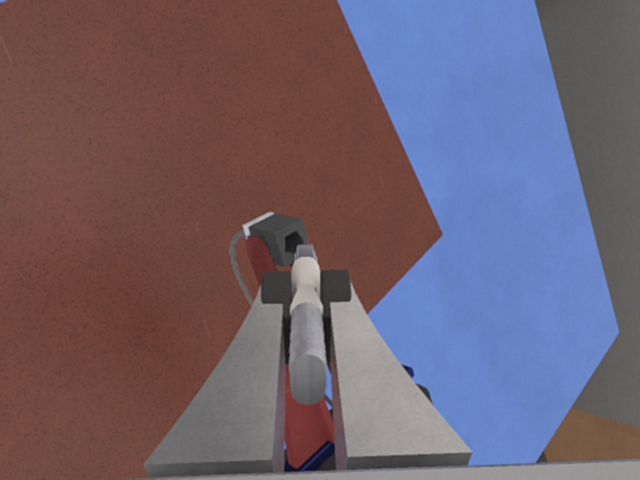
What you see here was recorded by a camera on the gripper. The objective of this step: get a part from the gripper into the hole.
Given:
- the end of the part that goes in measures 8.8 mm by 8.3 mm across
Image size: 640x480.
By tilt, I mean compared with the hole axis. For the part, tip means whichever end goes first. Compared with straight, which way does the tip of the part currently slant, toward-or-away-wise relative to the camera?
Away from the camera

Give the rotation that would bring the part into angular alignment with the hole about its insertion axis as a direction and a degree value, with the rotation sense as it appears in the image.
anticlockwise 13 deg

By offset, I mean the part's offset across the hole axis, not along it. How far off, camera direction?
1.8 mm too far from the camera.

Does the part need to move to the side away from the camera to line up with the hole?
No

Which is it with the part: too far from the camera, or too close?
Too far from the camera, 1.8 mm.

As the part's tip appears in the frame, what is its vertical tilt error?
Tip tilted up

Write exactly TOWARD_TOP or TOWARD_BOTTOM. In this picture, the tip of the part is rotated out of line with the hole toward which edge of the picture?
TOWARD_TOP

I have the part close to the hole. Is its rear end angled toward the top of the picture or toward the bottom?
Bottom

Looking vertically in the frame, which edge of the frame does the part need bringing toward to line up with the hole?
The top edge

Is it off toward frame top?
No

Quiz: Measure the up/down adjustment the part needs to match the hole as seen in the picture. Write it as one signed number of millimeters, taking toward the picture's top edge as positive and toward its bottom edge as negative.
+2.7 mm
